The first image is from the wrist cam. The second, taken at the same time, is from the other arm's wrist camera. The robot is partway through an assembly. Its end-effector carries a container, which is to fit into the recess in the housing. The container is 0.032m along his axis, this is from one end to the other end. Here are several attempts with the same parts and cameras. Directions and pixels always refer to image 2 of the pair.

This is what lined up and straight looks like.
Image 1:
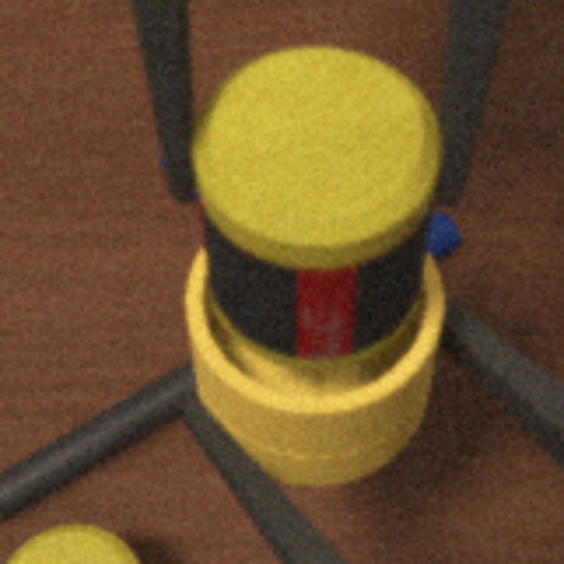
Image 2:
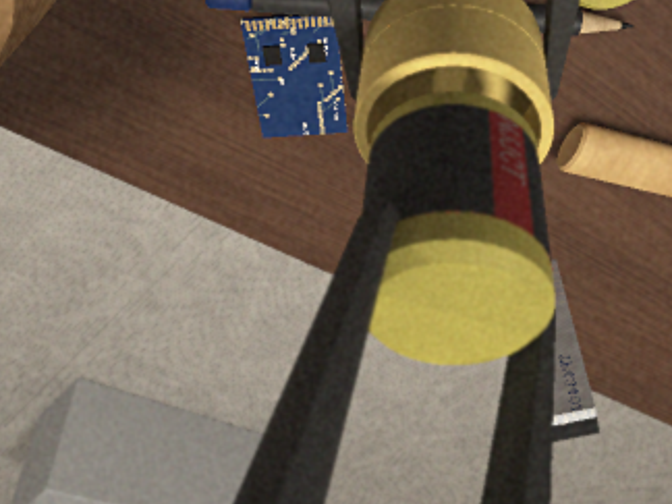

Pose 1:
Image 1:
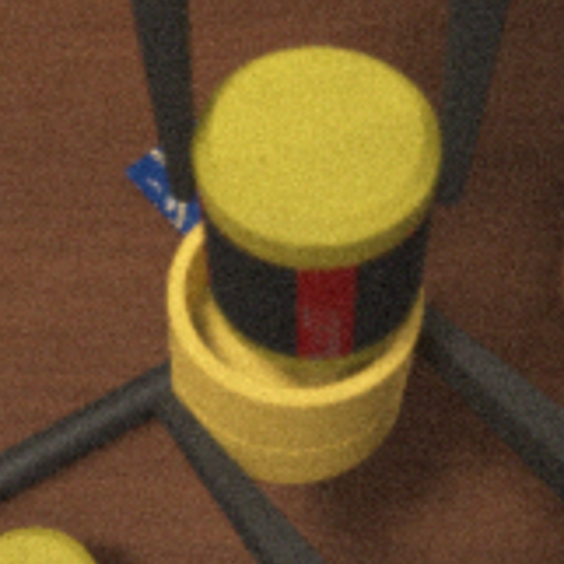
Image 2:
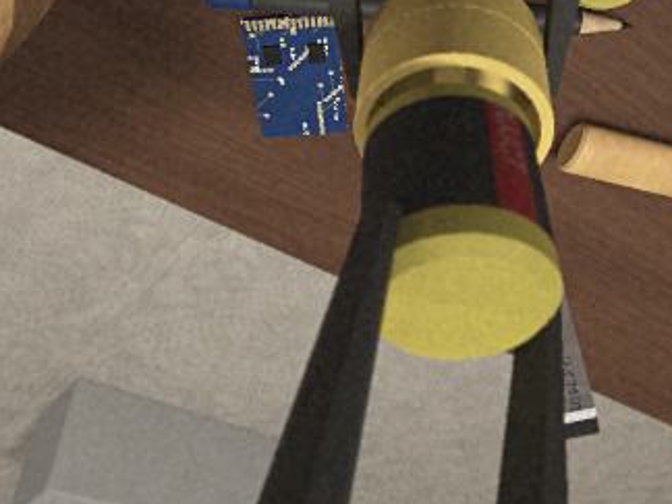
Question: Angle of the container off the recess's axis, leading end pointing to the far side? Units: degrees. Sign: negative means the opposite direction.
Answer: -1

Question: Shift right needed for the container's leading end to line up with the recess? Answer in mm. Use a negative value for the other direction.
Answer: 1.0

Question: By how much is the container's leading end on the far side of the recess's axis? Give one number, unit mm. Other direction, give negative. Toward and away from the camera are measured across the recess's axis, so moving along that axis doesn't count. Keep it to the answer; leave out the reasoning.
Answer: -2.3
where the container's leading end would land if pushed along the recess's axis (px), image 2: (447, 124)
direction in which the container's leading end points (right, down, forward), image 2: [-0.04, -0.64, 0.77]

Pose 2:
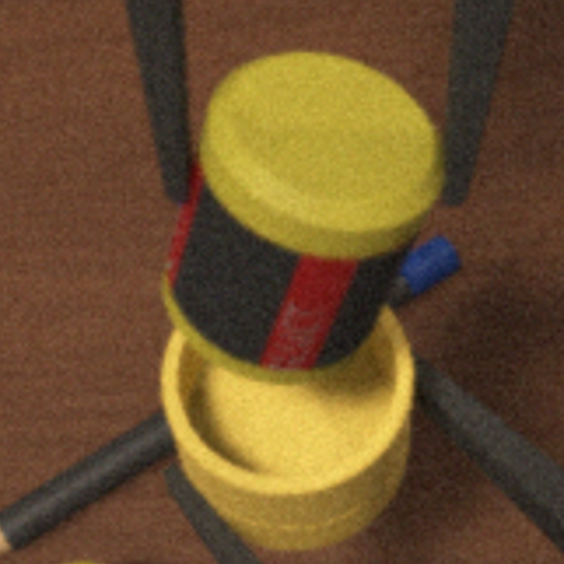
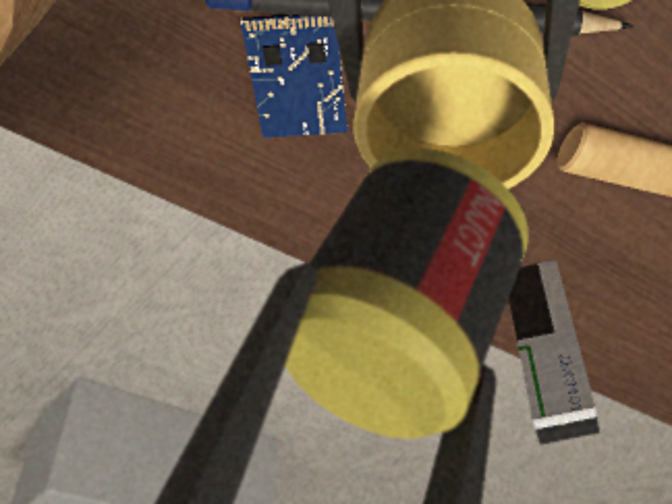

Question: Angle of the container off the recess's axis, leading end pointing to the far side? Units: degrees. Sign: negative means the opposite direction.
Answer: 3

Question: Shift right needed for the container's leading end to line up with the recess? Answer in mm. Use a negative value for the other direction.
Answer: 0.8

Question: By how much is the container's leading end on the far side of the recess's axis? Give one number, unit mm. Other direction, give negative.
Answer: 4.0
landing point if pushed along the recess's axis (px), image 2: (448, 151)
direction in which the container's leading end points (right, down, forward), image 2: [0.36, -0.56, 0.75]

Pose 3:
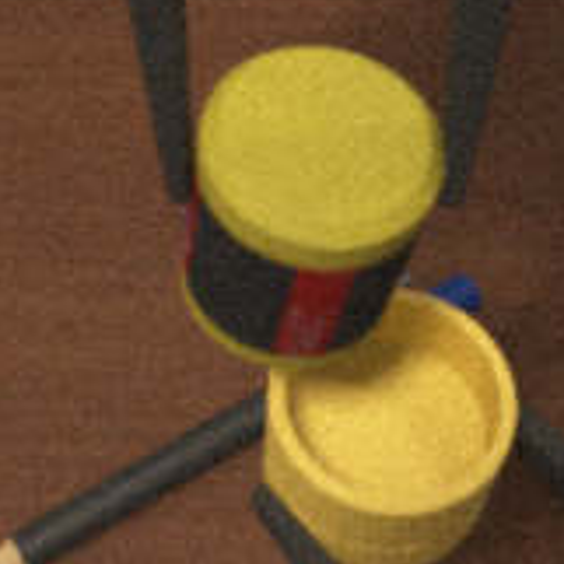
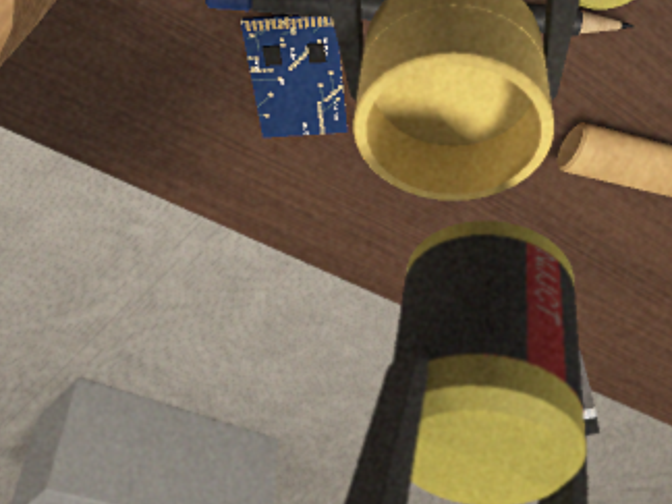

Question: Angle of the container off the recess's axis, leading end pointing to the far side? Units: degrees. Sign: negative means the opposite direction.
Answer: 4

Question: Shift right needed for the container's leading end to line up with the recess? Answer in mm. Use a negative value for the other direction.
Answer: -5.5

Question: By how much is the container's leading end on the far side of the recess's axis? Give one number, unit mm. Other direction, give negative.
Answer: 16.6
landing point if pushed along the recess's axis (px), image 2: (486, 201)
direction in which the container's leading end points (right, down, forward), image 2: [0.09, -0.57, 0.82]
